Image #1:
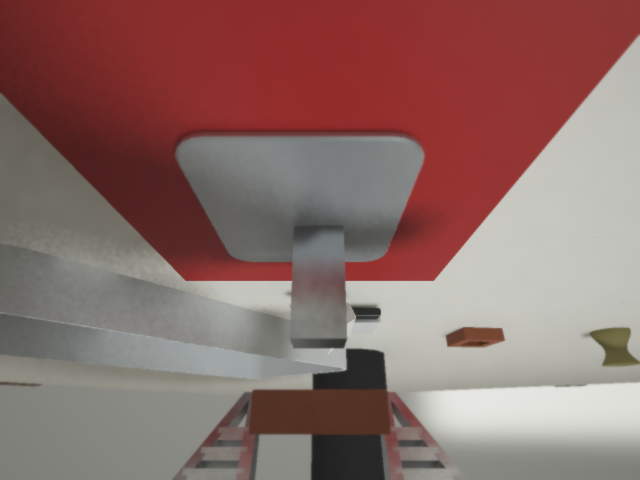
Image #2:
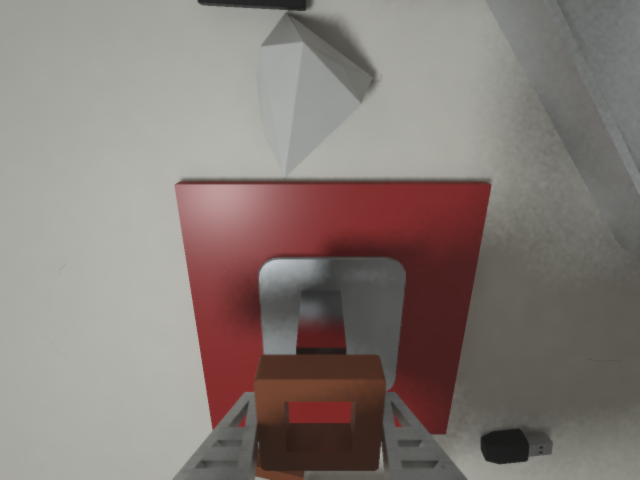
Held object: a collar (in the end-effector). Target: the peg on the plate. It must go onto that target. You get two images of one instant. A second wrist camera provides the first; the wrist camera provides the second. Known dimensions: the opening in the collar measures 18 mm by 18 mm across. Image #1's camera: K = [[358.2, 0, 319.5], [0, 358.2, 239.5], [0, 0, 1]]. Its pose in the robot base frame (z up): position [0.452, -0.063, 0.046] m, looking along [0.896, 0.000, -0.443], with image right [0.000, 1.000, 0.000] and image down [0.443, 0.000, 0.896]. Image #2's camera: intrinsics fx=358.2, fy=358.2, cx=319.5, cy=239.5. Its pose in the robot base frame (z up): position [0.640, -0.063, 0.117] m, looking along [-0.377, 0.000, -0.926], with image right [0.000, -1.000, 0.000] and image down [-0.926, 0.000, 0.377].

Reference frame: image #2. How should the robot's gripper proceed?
It's lined up and straight, so guide it straight on.
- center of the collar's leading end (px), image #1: [319, 393]
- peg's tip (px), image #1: [318, 343]
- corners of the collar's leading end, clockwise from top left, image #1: [251, 389], [388, 389], [371, 396], [268, 396]
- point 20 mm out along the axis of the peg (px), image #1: [318, 420]
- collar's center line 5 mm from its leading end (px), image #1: [320, 413]
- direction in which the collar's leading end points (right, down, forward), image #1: [0.00, -0.90, 0.44]
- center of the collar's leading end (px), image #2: [320, 399]
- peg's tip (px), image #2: [321, 367]
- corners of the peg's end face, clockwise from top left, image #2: [296, 347], [346, 347], [345, 386], [297, 386]
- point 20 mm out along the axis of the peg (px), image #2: [321, 420]
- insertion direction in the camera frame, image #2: [0.00, -0.38, 0.93]
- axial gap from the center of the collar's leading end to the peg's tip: 13.3 mm
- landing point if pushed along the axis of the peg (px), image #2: [320, 366]
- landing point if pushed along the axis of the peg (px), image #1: [319, 344]
